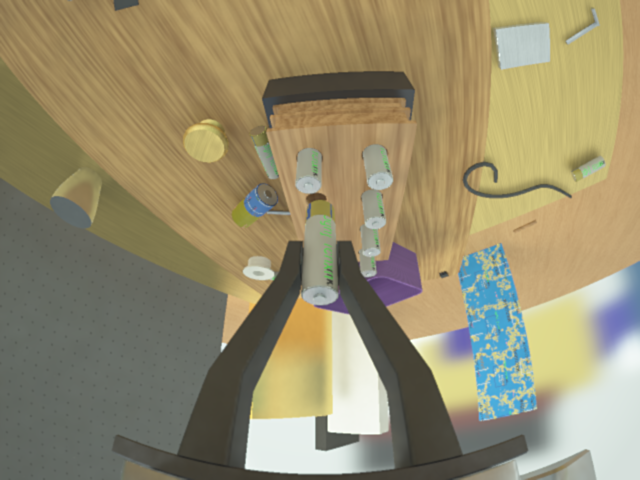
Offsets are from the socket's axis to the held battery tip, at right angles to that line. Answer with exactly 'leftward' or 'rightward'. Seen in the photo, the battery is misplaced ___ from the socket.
rightward

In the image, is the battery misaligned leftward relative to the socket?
No

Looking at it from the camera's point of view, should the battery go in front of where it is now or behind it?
behind

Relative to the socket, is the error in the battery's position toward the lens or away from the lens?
Toward the lens

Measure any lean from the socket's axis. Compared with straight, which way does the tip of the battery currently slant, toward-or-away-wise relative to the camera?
Away from the camera
